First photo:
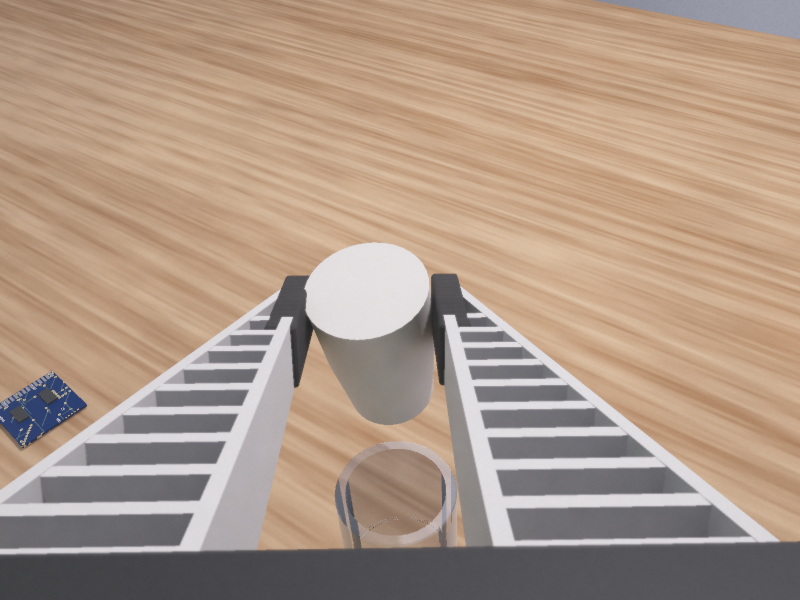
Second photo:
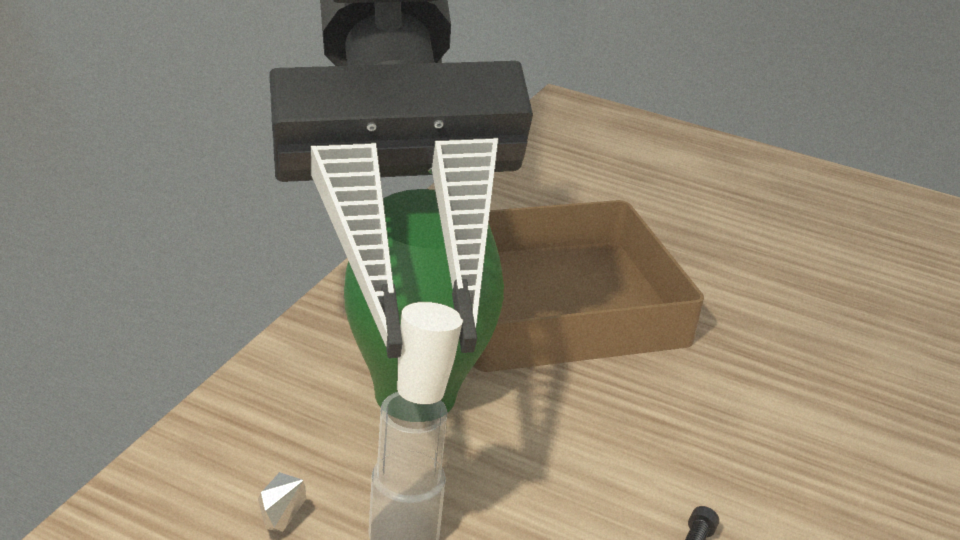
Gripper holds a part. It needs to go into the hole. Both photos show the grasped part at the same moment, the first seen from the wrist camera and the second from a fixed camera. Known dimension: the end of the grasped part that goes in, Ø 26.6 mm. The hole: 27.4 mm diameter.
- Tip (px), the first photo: [391, 388]
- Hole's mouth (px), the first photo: [395, 490]
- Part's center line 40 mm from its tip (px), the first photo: [366, 290]
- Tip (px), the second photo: [420, 391]
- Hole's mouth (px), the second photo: [414, 410]
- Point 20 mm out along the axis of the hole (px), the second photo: [416, 379]
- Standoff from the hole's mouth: 24 mm
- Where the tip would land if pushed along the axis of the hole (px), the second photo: [417, 430]
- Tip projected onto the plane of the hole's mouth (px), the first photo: [396, 445]

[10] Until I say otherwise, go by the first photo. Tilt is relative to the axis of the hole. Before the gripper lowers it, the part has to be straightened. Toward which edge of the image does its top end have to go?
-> Right

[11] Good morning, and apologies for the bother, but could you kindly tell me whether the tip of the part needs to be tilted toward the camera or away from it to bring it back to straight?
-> Toward

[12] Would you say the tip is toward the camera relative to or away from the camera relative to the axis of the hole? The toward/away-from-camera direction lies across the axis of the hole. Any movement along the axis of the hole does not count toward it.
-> Away

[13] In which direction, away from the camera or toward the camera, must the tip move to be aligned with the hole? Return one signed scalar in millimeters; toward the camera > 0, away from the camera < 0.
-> 15
